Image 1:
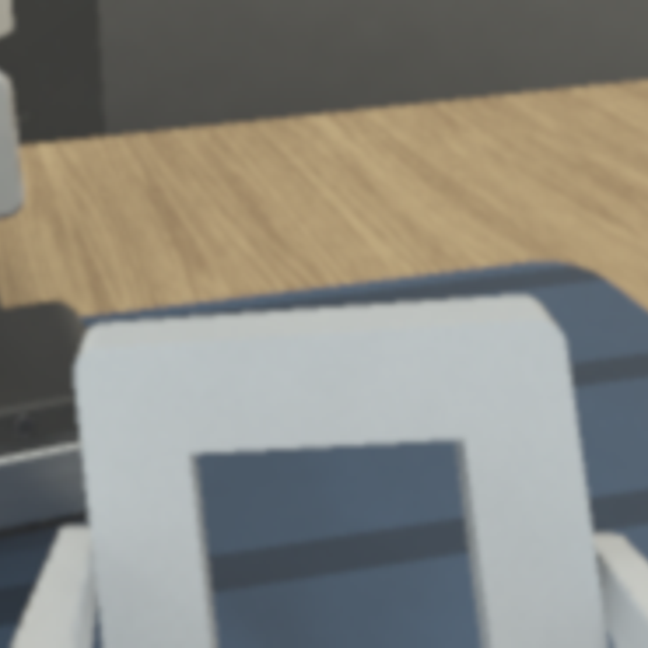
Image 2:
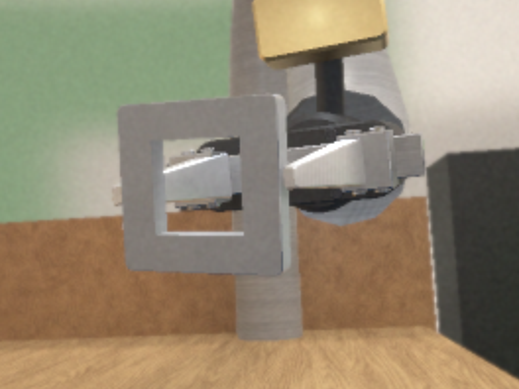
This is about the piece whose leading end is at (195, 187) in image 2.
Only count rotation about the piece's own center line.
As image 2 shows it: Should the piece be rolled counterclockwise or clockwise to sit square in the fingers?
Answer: Counterclockwise

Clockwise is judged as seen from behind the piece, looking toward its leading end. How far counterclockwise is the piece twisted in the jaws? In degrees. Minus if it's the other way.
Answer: 4
